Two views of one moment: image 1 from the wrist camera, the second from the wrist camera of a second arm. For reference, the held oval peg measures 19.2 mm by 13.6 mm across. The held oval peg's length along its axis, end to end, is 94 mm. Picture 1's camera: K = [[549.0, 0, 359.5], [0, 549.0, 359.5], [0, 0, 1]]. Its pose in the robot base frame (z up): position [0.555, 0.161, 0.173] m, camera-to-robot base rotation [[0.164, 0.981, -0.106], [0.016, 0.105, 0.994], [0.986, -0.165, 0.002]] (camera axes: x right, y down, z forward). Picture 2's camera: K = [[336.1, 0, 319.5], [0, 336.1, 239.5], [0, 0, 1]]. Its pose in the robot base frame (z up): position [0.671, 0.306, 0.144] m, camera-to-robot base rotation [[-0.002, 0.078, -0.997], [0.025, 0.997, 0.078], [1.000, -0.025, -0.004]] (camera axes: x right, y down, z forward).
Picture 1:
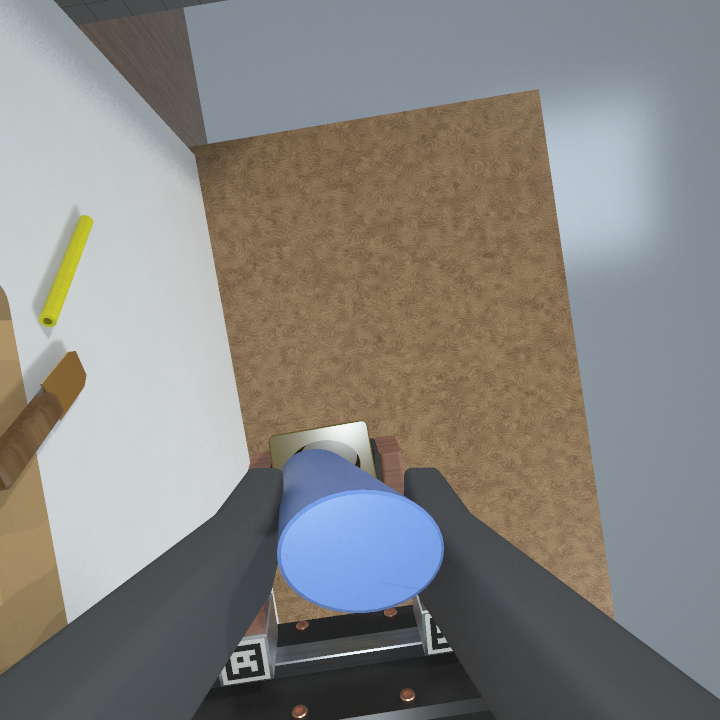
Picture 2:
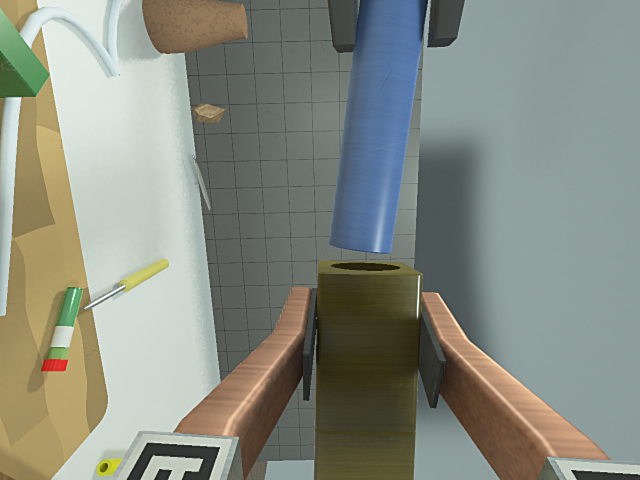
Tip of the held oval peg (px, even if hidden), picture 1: (315, 473)
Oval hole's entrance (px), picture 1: (323, 468)
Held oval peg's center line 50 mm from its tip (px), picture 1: (330, 498)
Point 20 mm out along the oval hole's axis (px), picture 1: (320, 474)
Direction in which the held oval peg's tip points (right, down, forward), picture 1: [-0.14, 0.11, 0.98]
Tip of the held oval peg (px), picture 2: (359, 248)
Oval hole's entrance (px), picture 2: (365, 266)
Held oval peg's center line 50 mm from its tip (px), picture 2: (382, 80)
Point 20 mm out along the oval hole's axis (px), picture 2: (367, 201)
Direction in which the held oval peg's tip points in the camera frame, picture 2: [-0.13, 0.99, 0.10]
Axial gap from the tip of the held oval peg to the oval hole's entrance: 5 mm
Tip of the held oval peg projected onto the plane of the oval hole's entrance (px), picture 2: (358, 266)
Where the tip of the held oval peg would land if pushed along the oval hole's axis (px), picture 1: (316, 471)

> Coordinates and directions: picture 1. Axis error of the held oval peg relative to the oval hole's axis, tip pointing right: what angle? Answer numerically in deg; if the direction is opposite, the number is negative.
-6

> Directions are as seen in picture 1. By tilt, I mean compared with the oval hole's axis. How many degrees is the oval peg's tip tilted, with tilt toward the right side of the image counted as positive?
-6°

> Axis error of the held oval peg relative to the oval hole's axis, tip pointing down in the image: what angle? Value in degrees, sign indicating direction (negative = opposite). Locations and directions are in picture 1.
0

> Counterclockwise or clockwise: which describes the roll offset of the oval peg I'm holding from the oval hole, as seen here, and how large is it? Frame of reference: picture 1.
Clockwise, 10°.

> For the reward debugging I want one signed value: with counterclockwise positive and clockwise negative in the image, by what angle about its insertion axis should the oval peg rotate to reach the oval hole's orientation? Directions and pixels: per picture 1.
10°

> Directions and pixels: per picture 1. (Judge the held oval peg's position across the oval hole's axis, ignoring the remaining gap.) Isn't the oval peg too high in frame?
No

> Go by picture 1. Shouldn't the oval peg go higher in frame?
Yes

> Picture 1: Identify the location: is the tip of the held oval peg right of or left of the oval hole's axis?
Left

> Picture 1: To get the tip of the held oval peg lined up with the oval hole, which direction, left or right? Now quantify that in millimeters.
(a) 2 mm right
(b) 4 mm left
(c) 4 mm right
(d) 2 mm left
a

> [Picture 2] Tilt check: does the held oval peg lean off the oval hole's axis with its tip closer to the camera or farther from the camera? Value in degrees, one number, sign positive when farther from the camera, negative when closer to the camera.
0

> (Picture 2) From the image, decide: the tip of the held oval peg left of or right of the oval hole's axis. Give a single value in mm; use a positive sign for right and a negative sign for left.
-2
